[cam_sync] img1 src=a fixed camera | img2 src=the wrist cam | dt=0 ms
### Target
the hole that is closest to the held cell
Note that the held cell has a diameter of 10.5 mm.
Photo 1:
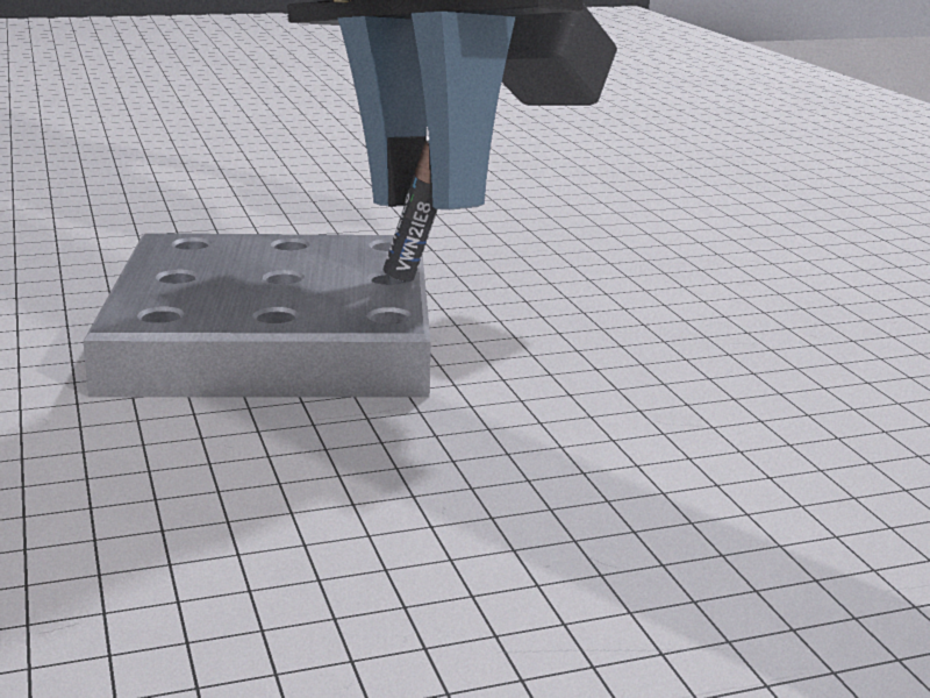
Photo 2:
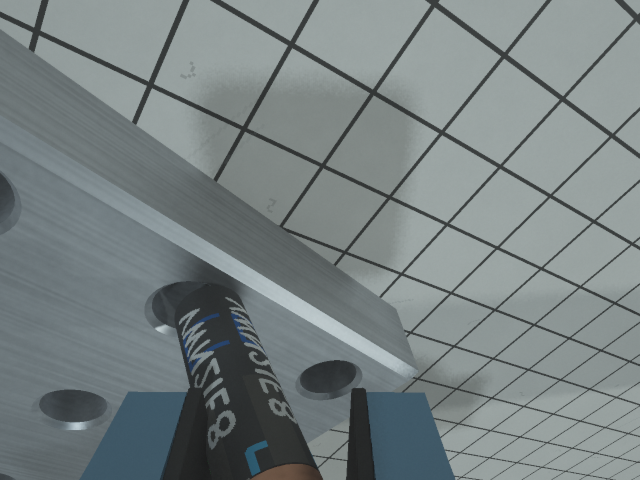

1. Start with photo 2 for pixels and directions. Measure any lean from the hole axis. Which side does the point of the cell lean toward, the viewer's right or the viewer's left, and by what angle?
The viewer's left, 11.3°
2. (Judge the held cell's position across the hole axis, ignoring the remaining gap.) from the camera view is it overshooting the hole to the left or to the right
to the right
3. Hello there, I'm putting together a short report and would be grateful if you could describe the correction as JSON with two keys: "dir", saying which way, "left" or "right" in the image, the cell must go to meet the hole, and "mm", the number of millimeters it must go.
{"dir": "left", "mm": 3.1}
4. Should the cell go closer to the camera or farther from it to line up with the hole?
Farther
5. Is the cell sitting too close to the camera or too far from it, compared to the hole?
Too close
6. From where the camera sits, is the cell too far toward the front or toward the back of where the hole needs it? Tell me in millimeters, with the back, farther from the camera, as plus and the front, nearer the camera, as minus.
-1.3 mm
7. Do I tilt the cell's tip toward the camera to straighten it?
Yes.
